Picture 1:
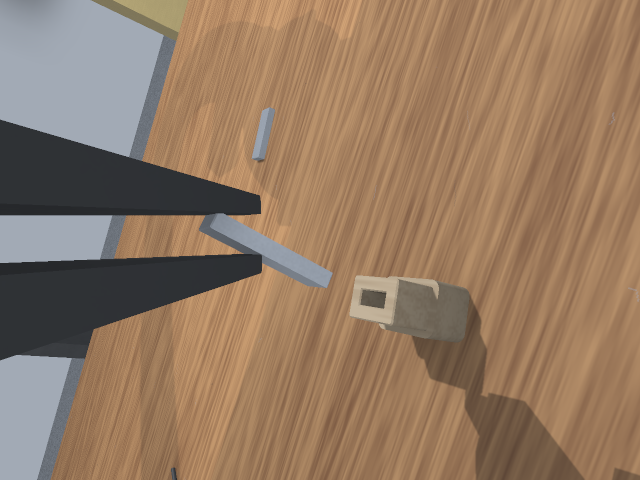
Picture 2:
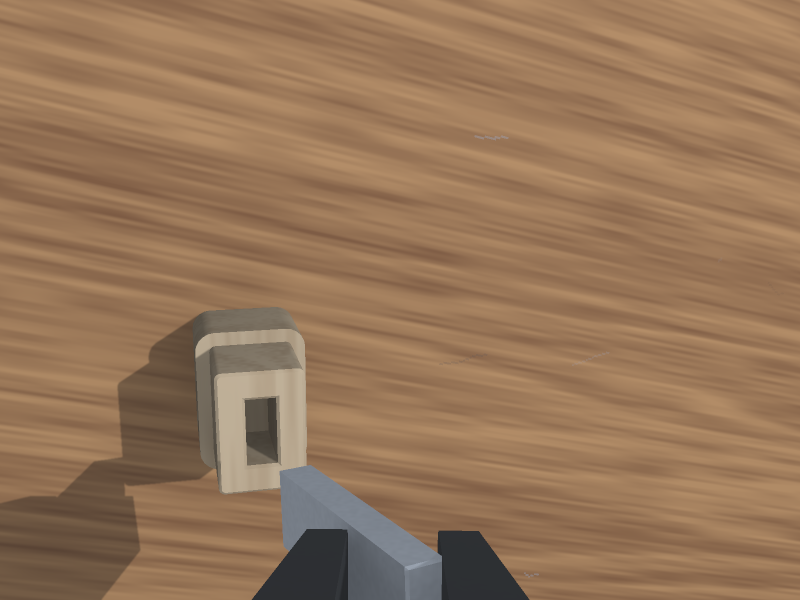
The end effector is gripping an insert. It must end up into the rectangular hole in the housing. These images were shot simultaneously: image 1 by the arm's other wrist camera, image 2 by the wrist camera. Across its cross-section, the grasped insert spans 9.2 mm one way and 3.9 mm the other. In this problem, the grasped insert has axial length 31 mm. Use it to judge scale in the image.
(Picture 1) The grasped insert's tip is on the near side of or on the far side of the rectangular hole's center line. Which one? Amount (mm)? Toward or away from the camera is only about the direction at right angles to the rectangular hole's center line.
1.7 mm to the near side

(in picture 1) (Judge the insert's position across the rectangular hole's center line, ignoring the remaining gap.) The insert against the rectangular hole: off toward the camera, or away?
toward the camera

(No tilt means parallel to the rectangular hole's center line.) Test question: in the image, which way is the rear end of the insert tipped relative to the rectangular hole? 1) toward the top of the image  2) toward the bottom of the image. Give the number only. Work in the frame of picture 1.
1

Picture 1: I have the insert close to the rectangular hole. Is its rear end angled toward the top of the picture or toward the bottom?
Top

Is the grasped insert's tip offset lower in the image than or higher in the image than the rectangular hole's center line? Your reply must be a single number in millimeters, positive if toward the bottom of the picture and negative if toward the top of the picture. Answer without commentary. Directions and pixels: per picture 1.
-2.2

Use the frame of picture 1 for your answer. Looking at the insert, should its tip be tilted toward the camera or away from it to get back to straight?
away

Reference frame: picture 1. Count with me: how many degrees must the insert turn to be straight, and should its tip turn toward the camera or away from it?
6 degrees, away from the camera.
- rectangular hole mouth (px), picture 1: [371, 298]
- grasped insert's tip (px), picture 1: [320, 280]
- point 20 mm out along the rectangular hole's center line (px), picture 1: [312, 287]
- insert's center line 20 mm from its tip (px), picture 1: [251, 243]
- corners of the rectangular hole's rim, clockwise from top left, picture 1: [361, 289], [385, 292], [383, 308], [359, 304]
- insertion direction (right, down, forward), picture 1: [0.80, 0.21, 0.56]
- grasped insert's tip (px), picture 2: [296, 504]
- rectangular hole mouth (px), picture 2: [261, 432]
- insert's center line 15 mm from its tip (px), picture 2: [350, 548]
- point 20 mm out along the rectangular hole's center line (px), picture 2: [278, 495]
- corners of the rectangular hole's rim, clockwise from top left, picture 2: [244, 401], [276, 398], [278, 463], [247, 466]
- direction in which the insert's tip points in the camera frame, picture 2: [-0.47, -0.12, 0.87]
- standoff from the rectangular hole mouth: 19.3 mm
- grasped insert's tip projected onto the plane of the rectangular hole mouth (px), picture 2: [277, 443]
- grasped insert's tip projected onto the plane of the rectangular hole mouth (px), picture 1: [377, 291]

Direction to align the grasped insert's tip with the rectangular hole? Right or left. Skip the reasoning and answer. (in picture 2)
left

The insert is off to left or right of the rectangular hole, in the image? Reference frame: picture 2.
Right

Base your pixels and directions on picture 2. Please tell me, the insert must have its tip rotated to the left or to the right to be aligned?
To the right.

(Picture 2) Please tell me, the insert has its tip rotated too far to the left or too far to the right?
Too far to the left.
